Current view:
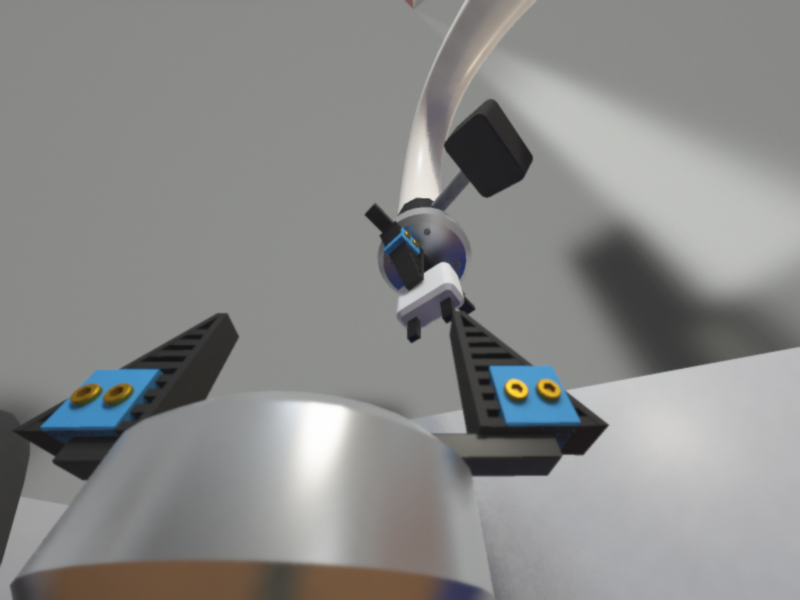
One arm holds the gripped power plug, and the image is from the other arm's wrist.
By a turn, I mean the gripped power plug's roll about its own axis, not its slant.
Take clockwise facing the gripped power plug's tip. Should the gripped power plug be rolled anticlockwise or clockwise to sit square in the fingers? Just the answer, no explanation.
anticlockwise
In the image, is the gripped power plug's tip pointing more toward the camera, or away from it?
toward
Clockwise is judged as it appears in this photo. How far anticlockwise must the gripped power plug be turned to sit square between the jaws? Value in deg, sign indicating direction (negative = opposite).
+6
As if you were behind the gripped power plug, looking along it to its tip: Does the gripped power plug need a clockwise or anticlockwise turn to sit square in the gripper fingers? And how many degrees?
6 deg clockwise
